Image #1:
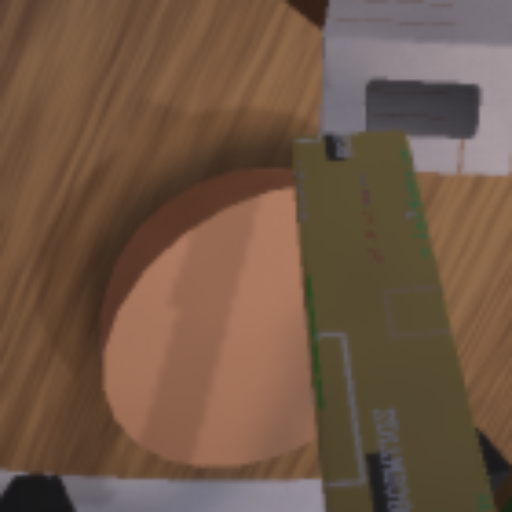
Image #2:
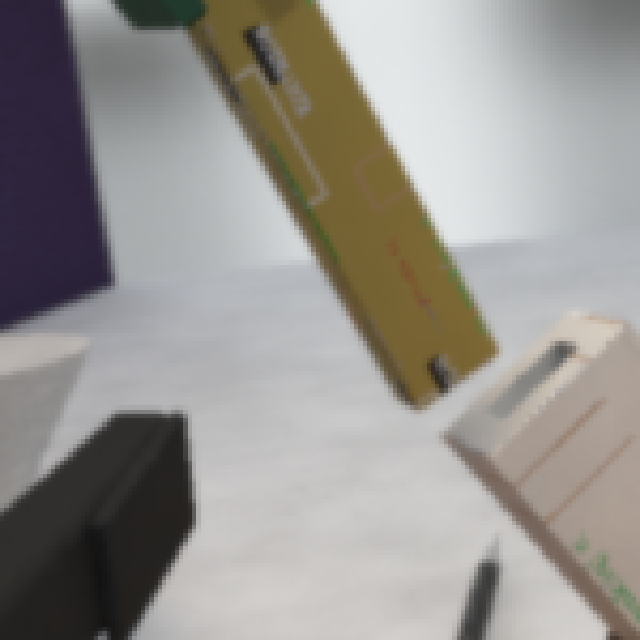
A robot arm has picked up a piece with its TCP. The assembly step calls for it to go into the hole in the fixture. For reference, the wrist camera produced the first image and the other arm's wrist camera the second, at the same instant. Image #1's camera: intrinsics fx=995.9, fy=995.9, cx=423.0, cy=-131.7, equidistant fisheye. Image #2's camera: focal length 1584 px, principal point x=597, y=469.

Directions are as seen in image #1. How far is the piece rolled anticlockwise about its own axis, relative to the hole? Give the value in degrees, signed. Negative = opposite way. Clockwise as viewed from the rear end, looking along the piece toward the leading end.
2

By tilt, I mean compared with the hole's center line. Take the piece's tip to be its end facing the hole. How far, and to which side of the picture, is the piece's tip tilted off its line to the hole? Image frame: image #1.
9° to the left

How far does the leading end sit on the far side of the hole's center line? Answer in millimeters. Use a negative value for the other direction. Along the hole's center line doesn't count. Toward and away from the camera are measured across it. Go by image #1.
2.3

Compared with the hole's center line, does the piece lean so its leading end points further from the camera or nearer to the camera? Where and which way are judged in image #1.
Nearer

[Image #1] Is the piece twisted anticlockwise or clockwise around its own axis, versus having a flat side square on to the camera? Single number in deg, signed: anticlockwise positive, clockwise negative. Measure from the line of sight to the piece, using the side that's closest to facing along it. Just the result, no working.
-6
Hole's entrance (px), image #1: x=422, y=109
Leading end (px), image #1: x=349, y=154
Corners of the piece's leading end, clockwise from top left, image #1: x=291, y=134, x=407, y=128, x=405, y=172, x=293, y=179
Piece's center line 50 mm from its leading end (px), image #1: x=401, y=476
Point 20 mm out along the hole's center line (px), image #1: x=422, y=185
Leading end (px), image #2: x=449, y=377
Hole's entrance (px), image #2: x=531, y=379
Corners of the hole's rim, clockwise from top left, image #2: x=481, y=412, x=557, y=340, x=581, y=345, x=503, y=421
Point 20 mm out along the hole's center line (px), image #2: x=447, y=278
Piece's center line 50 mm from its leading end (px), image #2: x=279, y=67
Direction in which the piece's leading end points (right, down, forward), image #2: [0.39, 0.77, 0.51]
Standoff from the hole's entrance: 9.8 mm
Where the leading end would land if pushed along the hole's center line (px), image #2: x=490, y=425
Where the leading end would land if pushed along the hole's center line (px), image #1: x=354, y=119
